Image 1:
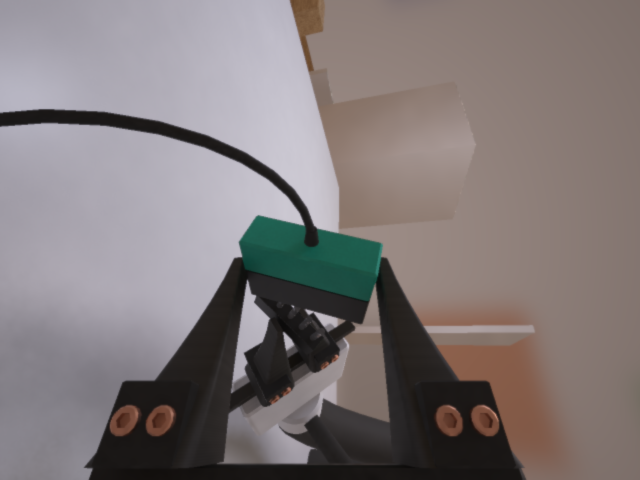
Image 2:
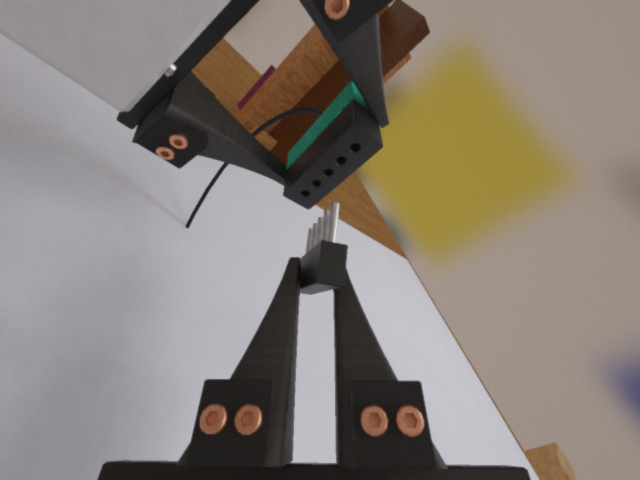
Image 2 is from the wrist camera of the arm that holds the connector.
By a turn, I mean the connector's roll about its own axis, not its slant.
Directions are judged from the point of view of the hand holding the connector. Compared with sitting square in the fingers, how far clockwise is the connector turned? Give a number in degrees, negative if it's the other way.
17
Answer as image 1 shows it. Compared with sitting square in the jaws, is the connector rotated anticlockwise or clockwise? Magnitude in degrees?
17 degrees anticlockwise
